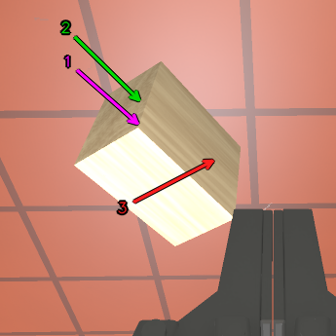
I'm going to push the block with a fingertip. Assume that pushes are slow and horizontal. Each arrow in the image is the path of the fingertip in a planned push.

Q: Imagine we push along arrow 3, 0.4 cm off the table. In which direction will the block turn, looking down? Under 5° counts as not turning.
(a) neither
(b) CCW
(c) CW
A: b
